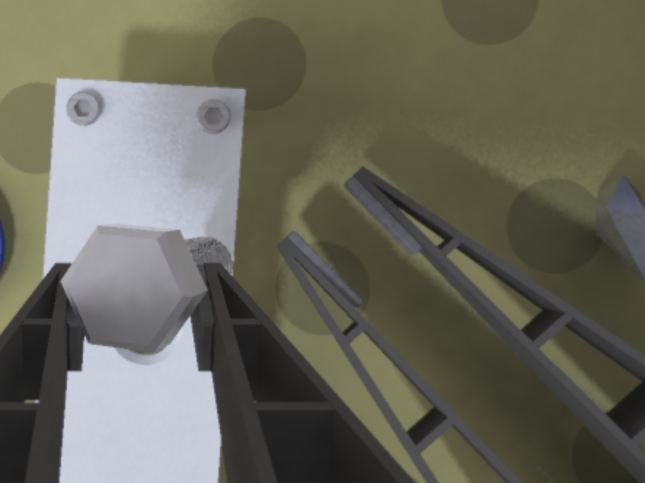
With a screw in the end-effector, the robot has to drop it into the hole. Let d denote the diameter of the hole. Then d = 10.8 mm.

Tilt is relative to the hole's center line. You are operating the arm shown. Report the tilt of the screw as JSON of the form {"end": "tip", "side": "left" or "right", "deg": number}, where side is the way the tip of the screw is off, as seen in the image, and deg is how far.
{"end": "tip", "side": "right", "deg": 13}

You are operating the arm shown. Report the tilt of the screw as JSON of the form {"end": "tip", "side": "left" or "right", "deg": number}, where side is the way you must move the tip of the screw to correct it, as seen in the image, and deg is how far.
{"end": "tip", "side": "left", "deg": 13}

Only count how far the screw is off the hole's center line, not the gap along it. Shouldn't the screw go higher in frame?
No

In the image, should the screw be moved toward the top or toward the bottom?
Bottom

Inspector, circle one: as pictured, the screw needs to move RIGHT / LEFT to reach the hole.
Left
